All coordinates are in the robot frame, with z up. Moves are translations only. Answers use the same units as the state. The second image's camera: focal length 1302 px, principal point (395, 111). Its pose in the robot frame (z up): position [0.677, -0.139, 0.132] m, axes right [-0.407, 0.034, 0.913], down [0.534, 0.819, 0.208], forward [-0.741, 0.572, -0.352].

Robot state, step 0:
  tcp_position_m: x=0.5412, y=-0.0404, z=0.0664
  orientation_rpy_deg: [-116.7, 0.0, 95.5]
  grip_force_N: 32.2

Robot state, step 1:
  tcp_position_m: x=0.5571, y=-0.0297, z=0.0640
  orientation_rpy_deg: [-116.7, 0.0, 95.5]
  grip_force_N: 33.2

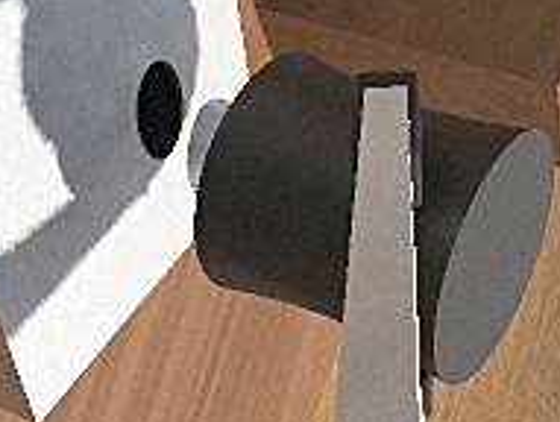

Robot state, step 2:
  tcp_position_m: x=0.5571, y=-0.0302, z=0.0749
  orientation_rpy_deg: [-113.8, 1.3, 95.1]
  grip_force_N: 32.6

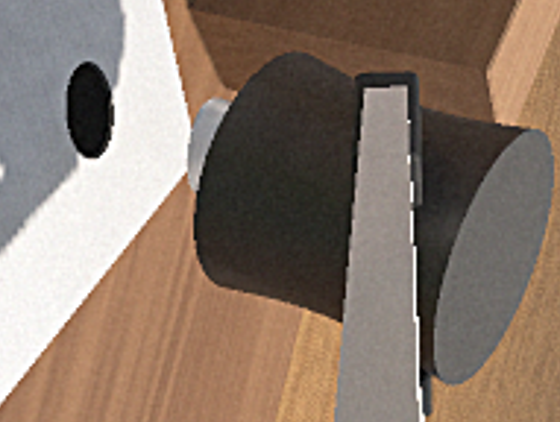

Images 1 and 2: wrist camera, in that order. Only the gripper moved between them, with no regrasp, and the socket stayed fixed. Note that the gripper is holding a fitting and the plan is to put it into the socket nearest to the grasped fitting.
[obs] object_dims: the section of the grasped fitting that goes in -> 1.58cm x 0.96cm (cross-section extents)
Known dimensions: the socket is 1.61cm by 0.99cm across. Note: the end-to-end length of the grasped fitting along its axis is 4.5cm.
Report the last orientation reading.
[-113.8, 1.3, 95.1]
